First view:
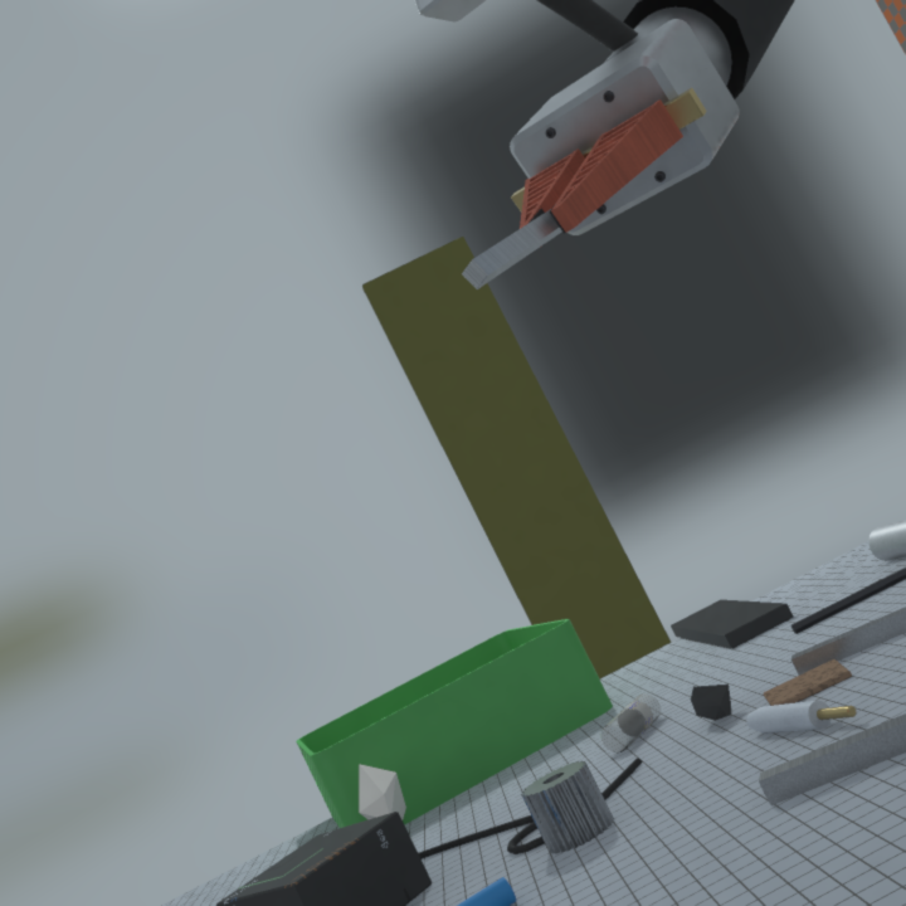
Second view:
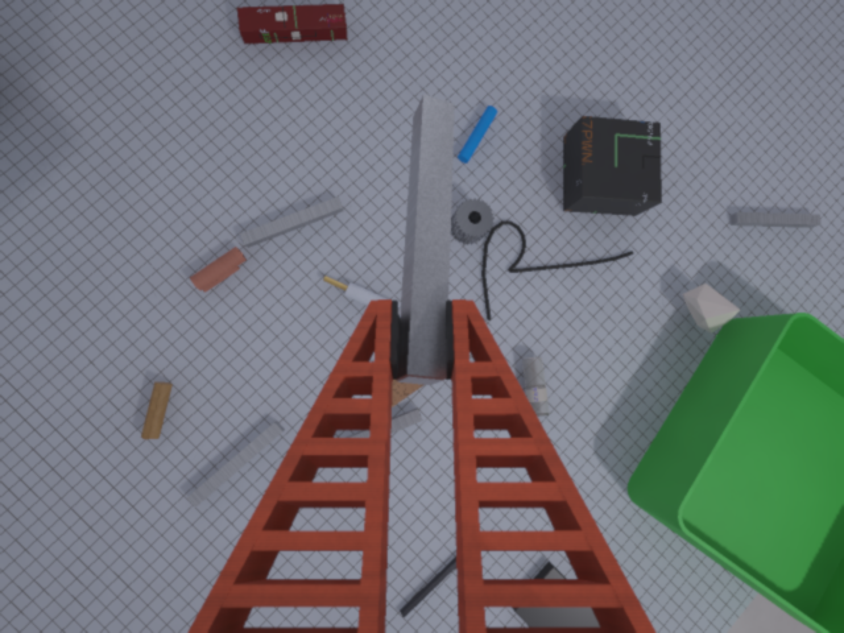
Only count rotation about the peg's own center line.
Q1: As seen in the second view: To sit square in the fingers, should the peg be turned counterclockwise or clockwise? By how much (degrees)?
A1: counterclockwise, 19°
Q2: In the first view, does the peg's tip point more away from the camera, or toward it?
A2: toward
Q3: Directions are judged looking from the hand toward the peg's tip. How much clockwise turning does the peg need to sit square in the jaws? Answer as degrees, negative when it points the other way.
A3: -19
